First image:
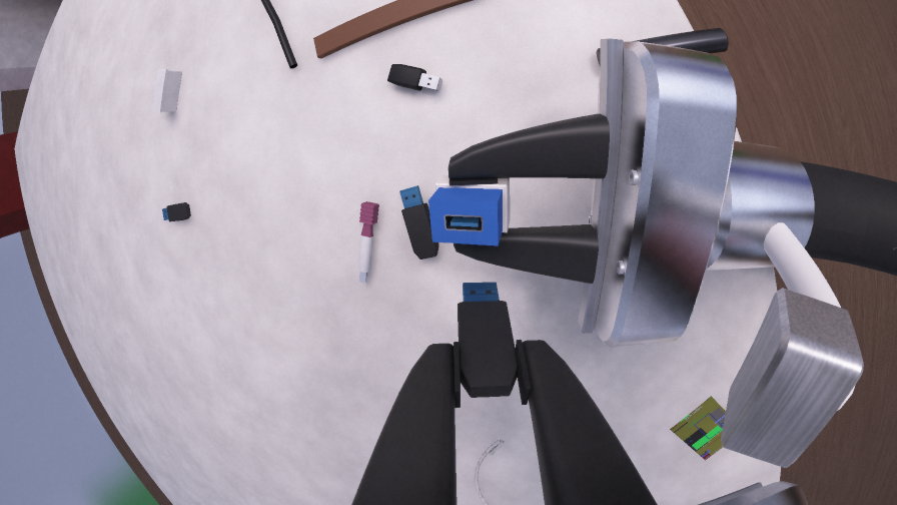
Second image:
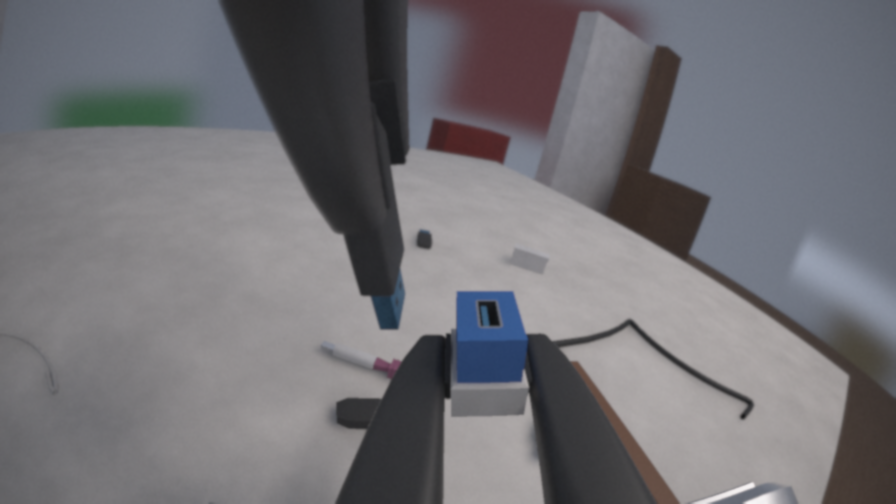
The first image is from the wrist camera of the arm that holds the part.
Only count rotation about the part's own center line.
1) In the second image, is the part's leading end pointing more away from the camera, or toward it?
away
